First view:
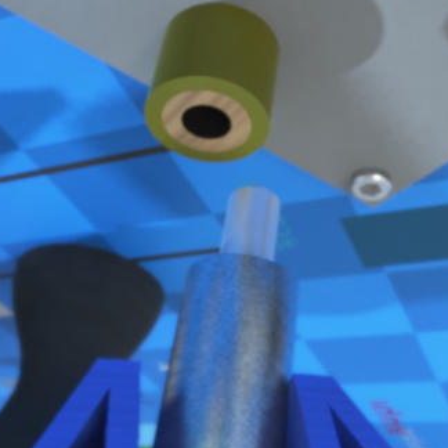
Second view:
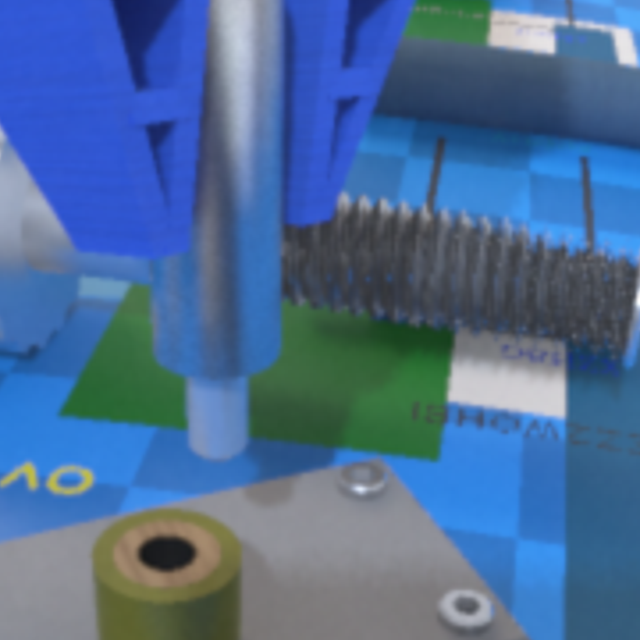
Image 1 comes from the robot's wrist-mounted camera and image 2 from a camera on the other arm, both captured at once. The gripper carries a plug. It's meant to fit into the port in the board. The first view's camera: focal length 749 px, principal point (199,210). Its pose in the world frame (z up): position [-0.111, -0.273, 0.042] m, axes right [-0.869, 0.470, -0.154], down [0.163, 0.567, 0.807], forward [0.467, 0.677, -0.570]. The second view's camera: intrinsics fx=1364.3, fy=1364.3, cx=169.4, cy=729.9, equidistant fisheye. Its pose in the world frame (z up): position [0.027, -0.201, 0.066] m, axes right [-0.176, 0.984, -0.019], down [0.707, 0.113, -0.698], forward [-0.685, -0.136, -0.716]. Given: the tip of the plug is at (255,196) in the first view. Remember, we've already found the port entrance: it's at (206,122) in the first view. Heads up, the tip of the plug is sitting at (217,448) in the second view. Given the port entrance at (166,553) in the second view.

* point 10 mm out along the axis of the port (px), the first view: (192,191)
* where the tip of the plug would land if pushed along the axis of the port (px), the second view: (217,523)
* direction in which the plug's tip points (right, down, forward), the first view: [0.16, -0.80, 0.58]
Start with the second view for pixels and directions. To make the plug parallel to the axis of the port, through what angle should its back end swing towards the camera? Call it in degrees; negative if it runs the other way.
0
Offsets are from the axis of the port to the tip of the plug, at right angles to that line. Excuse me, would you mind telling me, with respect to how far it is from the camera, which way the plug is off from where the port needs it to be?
Too far from the camera
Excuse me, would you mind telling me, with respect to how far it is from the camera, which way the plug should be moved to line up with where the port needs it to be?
Nearer the camera
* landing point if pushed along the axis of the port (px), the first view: (264,134)
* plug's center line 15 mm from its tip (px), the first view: (237,320)
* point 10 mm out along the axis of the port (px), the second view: (164,467)
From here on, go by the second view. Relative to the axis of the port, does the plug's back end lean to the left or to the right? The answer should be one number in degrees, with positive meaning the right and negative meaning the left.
-1
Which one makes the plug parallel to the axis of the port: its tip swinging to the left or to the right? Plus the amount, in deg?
left, 1 degree
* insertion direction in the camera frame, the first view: [0.15, -0.81, 0.57]
